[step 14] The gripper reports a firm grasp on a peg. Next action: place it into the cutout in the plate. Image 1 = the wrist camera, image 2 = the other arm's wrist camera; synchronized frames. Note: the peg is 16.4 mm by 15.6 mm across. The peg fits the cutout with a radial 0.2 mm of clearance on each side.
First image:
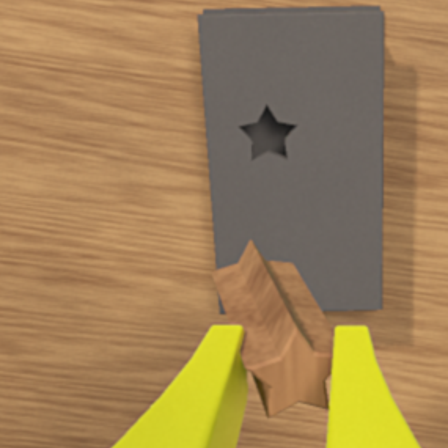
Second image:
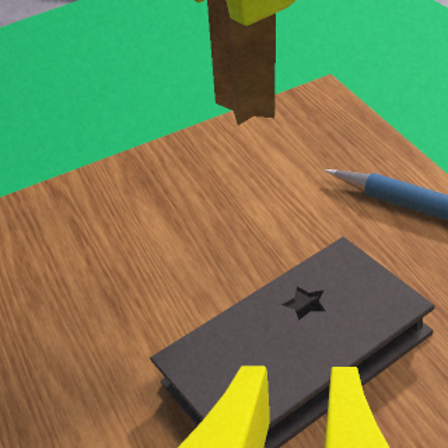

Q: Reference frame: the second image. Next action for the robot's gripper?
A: Swing the peg's back end 7° left and 11° farther from the camera, pivoting on its leading end. Move the peg 7.4 mm right and 4.3 mm farther from the camera. Then push it straight in.
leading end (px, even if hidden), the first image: [252, 278]
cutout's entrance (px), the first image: [268, 135]
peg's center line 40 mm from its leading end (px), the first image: [294, 369]
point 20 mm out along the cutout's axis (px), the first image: [265, 153]
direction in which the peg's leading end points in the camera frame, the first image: [-0.25, -0.37, 0.89]
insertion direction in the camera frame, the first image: [-0.03, -0.40, 0.92]
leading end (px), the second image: [248, 105]
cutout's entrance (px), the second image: [305, 302]
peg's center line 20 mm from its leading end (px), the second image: [246, 40]
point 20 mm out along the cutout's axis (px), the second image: [299, 263]
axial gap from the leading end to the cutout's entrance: 84.8 mm
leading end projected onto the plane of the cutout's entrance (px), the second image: [286, 314]
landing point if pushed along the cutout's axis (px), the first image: [269, 165]
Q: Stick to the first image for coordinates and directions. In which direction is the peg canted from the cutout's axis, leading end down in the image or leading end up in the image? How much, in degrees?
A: down, 1°
